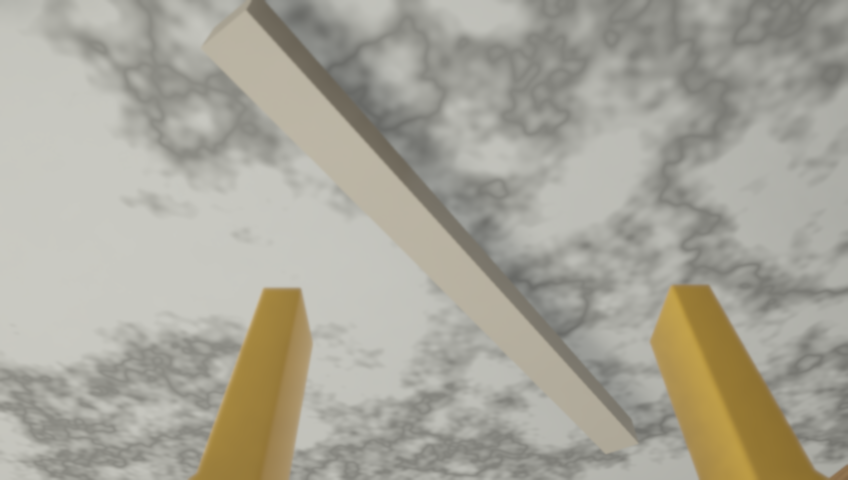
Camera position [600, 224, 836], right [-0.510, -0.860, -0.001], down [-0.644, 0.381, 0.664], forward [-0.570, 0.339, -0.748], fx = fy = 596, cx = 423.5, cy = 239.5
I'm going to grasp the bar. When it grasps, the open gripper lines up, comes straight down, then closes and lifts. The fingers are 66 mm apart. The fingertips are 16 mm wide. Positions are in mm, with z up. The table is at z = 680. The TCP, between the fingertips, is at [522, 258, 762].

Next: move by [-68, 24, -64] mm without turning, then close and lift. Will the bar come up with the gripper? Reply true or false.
false

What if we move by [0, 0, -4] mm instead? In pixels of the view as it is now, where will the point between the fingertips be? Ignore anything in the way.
[481, 300]

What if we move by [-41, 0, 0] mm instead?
[564, 419]

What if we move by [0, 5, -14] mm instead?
[457, 273]

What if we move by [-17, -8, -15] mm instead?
[549, 298]

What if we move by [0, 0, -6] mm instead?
[479, 294]

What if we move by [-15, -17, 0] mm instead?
[598, 329]
